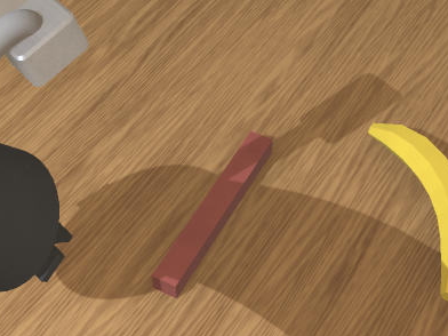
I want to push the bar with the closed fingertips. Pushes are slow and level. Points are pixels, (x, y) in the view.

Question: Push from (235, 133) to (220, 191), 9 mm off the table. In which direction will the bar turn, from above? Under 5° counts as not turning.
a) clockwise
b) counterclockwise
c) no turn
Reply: a
